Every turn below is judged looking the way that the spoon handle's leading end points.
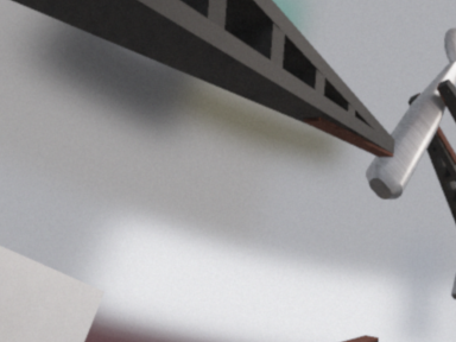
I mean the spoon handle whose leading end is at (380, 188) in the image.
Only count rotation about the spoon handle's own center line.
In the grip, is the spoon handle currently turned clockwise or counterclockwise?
clockwise
